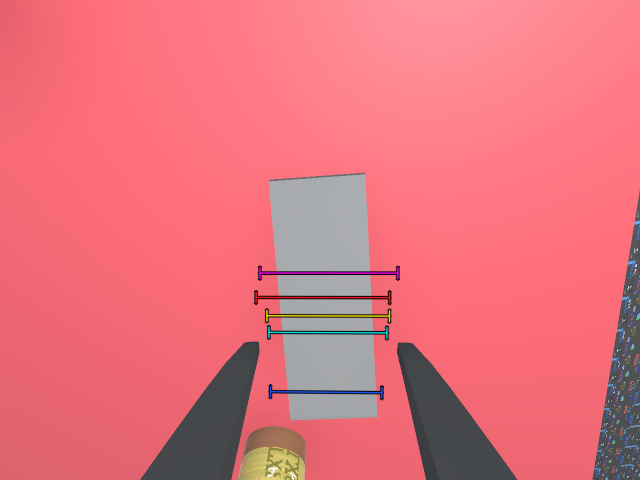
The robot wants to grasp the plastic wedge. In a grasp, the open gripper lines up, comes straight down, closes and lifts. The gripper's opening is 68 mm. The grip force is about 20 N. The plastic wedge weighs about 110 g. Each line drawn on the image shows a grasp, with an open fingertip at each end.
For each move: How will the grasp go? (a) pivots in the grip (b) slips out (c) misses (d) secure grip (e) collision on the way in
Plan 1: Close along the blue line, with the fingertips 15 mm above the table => c
